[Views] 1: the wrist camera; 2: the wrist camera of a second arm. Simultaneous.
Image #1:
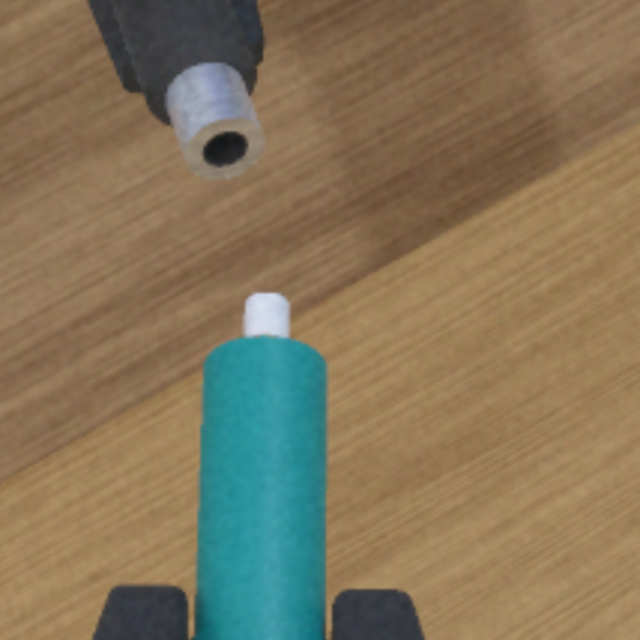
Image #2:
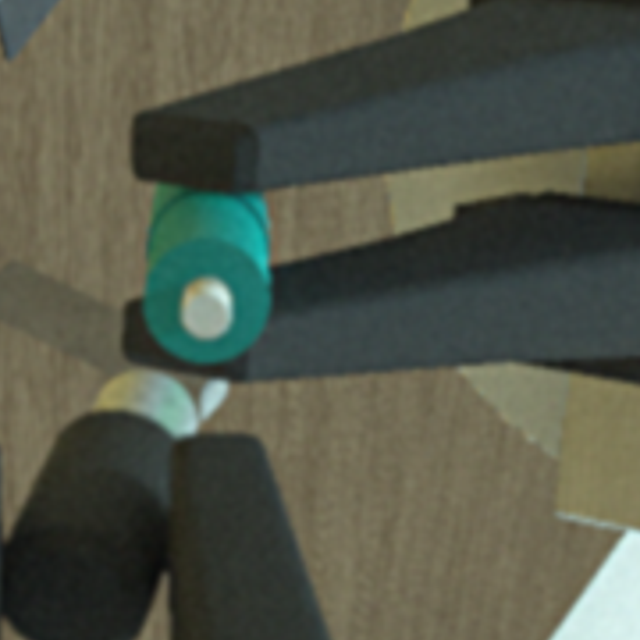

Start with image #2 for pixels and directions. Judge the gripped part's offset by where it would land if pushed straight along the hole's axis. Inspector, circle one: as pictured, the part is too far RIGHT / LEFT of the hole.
Right
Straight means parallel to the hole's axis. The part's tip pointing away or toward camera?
toward
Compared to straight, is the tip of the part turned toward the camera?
Yes
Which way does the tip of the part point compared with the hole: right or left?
Right
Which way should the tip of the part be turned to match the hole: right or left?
Left
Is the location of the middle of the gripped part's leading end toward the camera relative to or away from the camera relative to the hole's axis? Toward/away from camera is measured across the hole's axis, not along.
away
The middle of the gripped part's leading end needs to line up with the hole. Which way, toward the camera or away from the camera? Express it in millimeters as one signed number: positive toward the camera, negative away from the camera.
1.1
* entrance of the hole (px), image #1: x=225, y=149
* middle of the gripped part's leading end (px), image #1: x=266, y=303
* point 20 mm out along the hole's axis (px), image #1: x=288, y=318
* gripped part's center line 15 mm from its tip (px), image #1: x=263, y=468
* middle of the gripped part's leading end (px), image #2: x=206, y=315
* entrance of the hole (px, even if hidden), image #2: x=146, y=416
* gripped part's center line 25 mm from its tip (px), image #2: x=207, y=259
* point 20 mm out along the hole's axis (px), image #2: x=200, y=289
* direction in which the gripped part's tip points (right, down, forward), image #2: [-0.05, 0.22, -0.97]
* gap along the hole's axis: 18.6 mm
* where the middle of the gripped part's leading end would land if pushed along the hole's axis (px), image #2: x=156, y=434
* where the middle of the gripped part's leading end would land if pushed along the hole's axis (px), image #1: x=208, y=146
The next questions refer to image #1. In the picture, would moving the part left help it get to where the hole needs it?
No
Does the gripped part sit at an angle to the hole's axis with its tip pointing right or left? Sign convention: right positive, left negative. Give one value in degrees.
18
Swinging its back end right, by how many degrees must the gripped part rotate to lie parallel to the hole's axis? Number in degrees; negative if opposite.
18
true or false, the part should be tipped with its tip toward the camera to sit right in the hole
false
